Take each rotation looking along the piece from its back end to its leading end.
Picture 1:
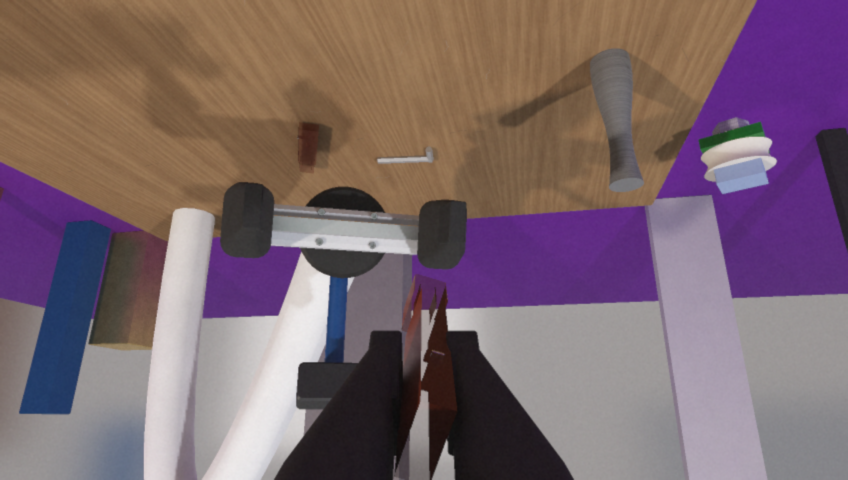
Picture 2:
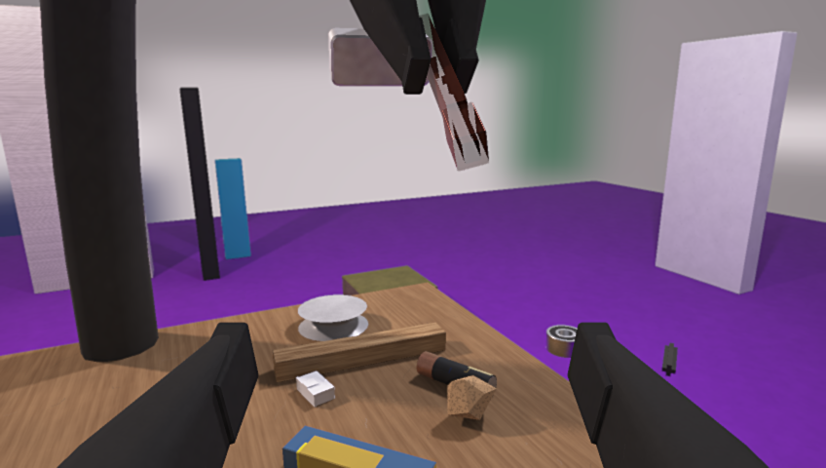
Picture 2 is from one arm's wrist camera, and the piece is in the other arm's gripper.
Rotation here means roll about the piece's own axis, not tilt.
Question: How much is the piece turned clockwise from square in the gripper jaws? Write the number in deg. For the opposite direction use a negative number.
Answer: 17.5
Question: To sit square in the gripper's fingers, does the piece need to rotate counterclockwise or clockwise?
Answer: counterclockwise
